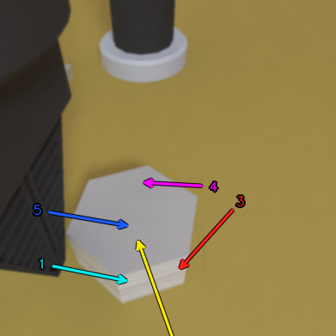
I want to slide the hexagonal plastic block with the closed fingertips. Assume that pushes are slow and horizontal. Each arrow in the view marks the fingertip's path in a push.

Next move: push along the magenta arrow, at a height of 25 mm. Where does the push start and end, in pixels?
From (201, 185) to (145, 182)

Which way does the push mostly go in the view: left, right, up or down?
left

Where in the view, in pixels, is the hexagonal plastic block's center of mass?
(135, 231)

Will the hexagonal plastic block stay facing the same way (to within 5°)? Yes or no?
No
